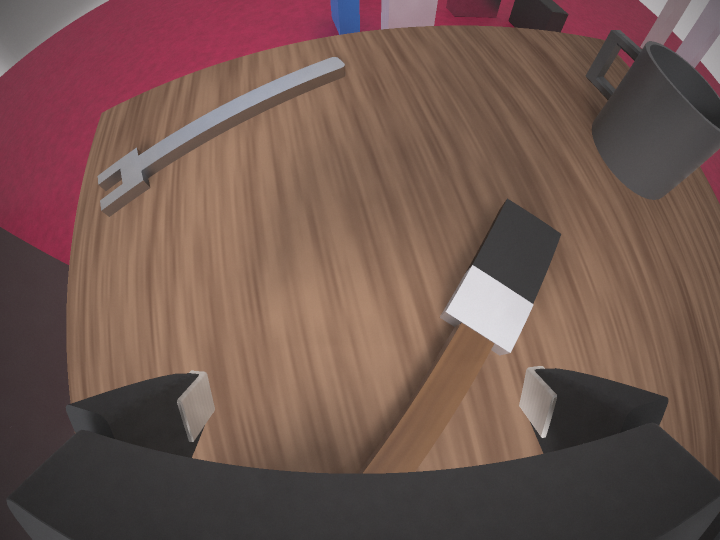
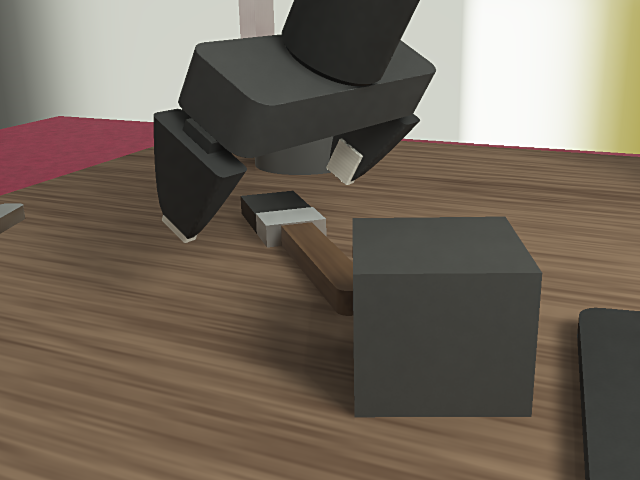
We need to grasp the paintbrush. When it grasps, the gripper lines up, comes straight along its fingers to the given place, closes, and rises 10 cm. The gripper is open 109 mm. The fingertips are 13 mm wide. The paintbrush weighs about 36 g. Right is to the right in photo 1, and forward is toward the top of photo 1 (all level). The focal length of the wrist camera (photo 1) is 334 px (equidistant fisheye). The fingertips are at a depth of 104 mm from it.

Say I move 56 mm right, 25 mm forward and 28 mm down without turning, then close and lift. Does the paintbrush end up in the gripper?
No

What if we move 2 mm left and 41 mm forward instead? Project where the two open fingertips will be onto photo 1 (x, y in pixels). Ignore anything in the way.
(216, 279) and (507, 275)

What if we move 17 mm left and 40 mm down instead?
(217, 387) and (450, 389)

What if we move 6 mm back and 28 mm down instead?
(239, 403) and (494, 400)

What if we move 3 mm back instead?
(211, 398) and (522, 394)
